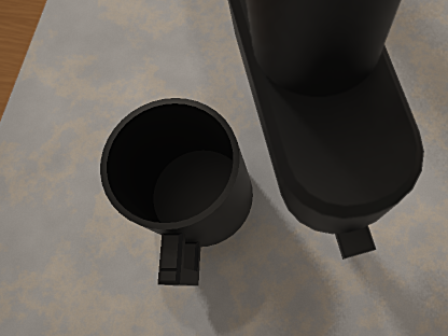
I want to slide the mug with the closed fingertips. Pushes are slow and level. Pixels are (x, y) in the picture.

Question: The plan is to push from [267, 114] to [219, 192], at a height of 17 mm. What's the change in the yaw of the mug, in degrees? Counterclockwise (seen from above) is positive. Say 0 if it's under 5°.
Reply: -21

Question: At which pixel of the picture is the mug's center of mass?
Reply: [190, 192]

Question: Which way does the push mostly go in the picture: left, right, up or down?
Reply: down
